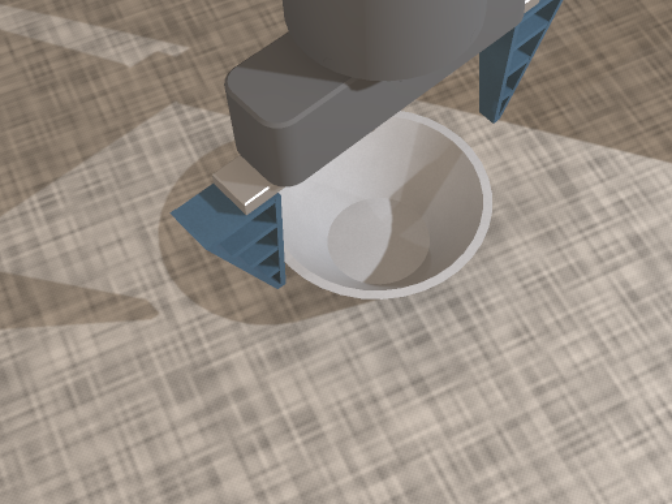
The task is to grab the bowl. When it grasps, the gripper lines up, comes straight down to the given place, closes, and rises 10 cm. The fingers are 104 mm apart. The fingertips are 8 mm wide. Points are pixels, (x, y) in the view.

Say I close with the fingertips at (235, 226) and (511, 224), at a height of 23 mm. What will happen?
It's held firmly, and lifts cleanly.
